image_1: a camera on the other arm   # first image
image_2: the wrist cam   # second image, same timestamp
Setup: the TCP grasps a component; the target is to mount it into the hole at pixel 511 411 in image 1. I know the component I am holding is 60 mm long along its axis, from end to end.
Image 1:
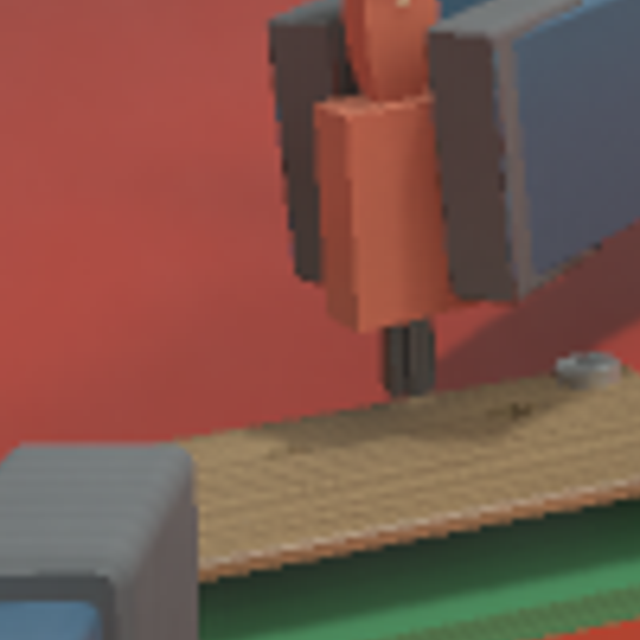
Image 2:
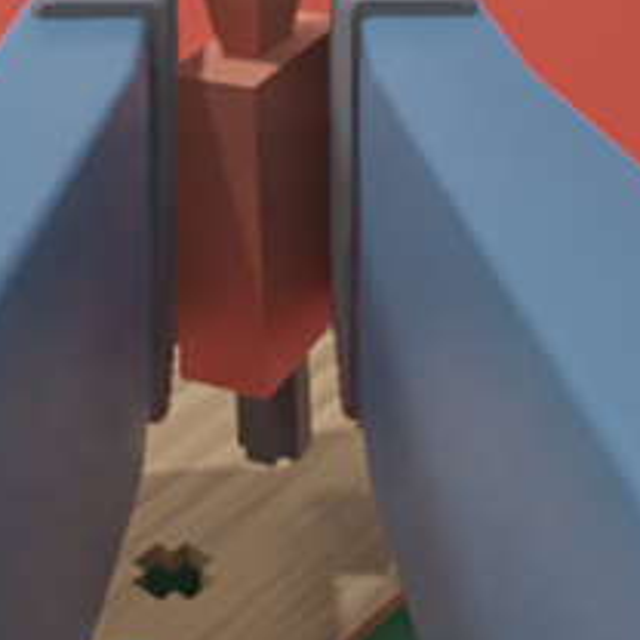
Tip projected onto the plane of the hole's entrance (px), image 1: [413, 428]
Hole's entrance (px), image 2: [173, 570]
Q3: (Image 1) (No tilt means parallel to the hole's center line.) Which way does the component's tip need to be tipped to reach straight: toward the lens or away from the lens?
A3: Toward the lens, by 5.5°.
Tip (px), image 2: [275, 446]
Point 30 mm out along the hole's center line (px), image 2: [193, 143]
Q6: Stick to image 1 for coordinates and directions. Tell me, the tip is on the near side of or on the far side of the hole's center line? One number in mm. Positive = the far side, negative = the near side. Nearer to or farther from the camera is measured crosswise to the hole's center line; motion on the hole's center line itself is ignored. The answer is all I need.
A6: -3
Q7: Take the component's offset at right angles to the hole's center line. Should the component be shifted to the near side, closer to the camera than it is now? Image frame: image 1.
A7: No
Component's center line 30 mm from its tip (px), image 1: [394, 86]
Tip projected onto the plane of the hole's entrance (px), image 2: [272, 497]
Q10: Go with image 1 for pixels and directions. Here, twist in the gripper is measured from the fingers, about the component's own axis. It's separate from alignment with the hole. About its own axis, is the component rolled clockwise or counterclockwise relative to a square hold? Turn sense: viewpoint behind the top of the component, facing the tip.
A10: Clockwise
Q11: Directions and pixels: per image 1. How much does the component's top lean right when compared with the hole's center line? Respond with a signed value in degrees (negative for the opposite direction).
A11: 2.8
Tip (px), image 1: [409, 388]
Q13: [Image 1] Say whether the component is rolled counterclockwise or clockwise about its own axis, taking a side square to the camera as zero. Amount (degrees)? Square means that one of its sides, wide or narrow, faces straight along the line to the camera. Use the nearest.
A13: Can't tell exactly from this view: probably between 21.0° counterclockwise and 82.0° counterclockwise. A closer look or another angle would help.
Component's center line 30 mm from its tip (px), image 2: [257, 28]
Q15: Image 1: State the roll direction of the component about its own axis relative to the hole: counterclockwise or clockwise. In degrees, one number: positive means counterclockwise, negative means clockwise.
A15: 13.2
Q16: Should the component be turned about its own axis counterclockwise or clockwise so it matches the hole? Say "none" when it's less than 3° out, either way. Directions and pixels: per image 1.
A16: Clockwise
